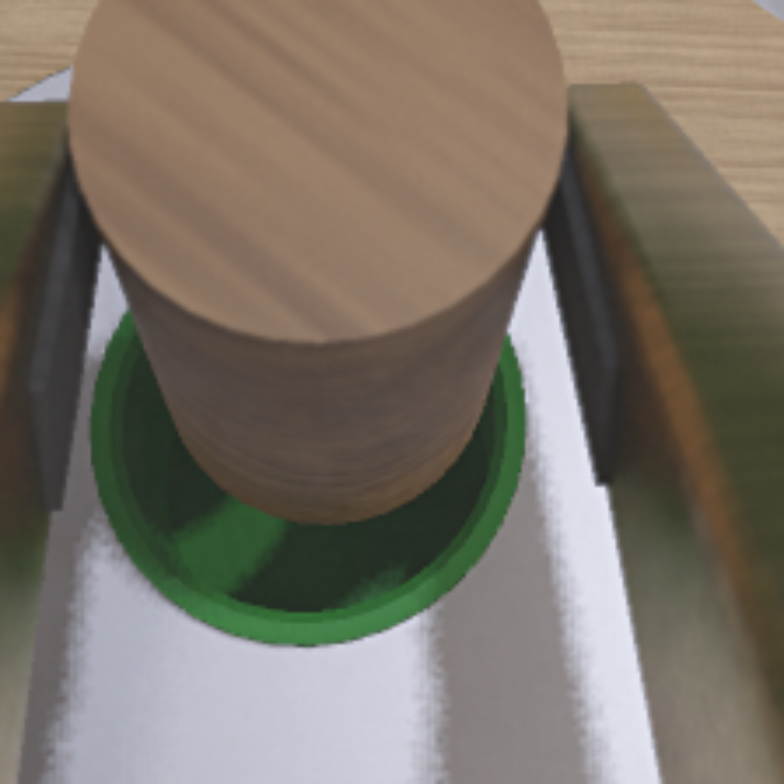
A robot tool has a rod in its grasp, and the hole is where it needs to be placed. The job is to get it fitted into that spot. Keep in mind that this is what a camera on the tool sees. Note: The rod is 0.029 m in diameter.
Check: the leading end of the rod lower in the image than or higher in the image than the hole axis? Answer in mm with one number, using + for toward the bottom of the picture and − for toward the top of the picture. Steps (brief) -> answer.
Tip at (327, 358), hole at (308, 416)
Gap along the axis ≈ 3.2 mm
Pushed straight in, it lands at (329, 366)
Its miss has a component of 49.1 px toward the top of the picture
Scale that way ≈ 11.0 px/mm
Offset = 49.1 / 11.0 = 4.5 mm
Answer: -4.5

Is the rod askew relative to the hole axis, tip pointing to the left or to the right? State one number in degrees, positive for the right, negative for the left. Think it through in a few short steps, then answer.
Tip at (327, 358)
50 mm back along its center line: (321, 166)
If it were straight, that would be at (283, 167)
The difference has a component of 38.4 px to the right
At about 15.62 px/mm, that's 38.4 / 15.62 = 2.5 mm
Its tail end leans asin(2.5 / 50) = 3° that way, so its tip points to the left
Answer: -3

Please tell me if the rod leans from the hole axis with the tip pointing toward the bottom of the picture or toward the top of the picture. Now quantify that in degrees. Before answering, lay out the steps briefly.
Tip at (327, 358)
50 mm back along its center line: (321, 166)
If it were straight, that would be at (283, 167)
The difference has a component of 1.7 px toward the top of the picture
At about 14.74 px/mm, that's 1.7 / 14.74 = 0.1 mm
Its tail end leans asin(0.1 / 50) = 0° that way
Answer: 0°

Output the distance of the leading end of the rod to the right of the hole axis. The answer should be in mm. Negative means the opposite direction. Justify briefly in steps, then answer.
Tip at (327, 358), hole at (308, 416)
Gap along the axis ≈ 3.2 mm
Pushed straight in, it lands at (329, 366)
Its miss has a component of 19.5 px to the right
Scale that way ≈ 11.09 px/mm
Offset = 19.5 / 11.09 = 1.8 mm
Answer: 1.8

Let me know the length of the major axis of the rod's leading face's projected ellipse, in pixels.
326 px

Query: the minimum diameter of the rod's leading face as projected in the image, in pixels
317 px

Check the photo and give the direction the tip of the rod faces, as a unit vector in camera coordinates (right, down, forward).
[-0.05, 0.40, 0.91]

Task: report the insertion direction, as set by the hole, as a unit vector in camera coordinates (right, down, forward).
[0.00, 0.40, 0.92]

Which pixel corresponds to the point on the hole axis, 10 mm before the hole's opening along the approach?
(300, 390)
